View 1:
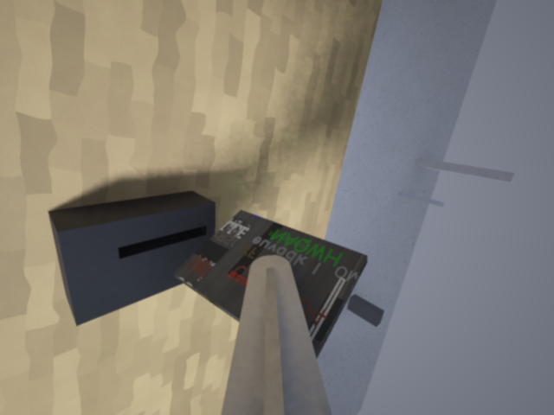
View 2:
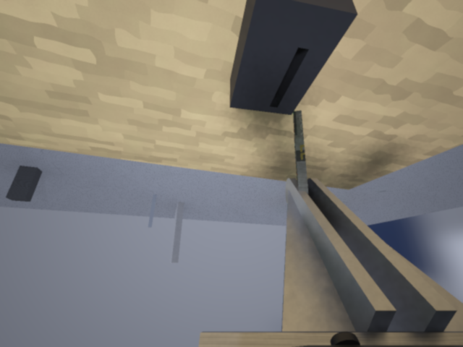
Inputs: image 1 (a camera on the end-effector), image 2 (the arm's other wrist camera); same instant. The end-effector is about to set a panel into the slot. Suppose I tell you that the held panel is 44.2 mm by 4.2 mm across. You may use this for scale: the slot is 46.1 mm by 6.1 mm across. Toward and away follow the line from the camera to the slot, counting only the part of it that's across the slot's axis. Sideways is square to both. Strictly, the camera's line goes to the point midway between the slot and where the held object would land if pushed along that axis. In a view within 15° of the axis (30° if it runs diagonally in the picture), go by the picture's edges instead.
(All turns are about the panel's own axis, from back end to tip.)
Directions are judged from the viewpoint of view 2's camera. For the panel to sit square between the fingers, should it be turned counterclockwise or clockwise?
Clockwise
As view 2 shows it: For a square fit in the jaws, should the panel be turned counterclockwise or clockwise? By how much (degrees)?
16° clockwise
